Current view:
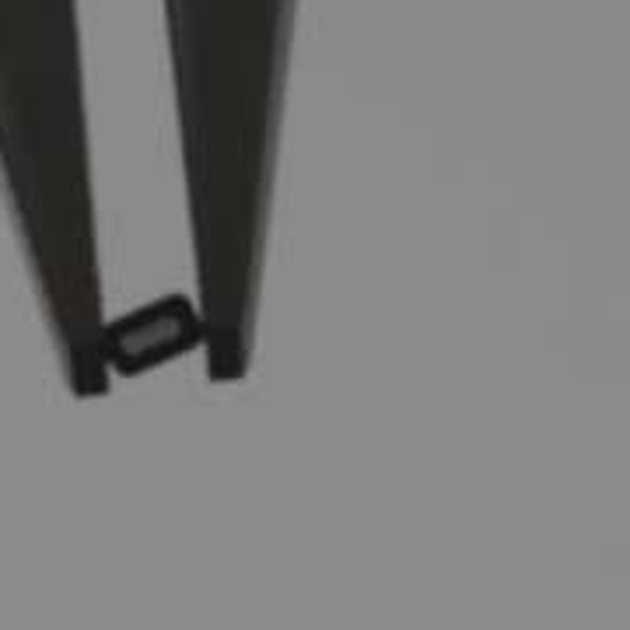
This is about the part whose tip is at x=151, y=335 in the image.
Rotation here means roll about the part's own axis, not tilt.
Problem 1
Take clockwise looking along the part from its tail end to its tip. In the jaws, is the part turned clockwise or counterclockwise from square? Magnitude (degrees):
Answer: clockwise, 17°
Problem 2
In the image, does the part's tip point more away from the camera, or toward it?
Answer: toward
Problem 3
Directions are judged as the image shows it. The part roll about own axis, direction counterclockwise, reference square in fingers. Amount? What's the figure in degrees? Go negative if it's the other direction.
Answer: 17
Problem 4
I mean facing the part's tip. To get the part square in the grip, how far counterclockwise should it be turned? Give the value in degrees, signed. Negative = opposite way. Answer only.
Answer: -17
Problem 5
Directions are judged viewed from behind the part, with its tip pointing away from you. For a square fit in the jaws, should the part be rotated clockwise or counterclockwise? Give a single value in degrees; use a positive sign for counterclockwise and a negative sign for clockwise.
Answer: 17
